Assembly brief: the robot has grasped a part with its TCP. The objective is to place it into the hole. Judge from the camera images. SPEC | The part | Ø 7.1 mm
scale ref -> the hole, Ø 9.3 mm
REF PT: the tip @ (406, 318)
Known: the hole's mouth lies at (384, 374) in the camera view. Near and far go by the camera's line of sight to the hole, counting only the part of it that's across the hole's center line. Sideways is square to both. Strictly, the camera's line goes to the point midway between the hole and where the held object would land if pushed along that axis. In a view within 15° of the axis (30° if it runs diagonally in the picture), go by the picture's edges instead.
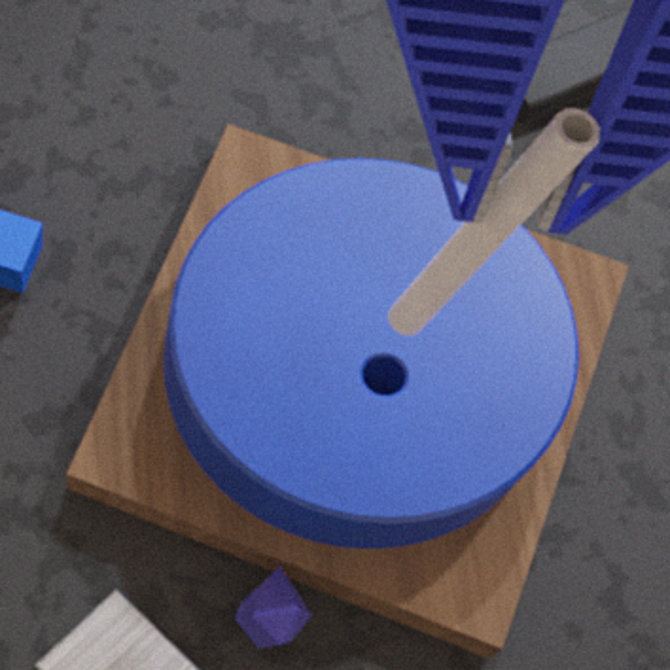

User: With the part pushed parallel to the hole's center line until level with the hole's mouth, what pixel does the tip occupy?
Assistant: (369, 385)
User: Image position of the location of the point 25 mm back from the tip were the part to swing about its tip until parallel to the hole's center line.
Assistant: (444, 248)
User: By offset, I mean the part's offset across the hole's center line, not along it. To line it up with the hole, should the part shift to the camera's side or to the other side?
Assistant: the other side
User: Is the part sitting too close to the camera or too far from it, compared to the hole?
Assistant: Too close
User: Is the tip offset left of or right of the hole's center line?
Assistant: Left
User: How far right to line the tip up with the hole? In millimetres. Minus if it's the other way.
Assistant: +2
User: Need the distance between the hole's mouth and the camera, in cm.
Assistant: 27.8 cm
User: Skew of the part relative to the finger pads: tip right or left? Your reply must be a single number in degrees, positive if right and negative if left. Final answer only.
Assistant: -9
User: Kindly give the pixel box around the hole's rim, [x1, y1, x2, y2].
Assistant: [362, 355, 406, 394]
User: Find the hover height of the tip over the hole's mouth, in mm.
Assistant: 29
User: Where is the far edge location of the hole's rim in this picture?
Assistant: (393, 357)
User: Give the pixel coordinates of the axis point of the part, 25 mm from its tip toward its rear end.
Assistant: (466, 252)
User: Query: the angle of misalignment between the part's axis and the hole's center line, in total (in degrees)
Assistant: 9
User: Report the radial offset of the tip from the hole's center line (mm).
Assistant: 4
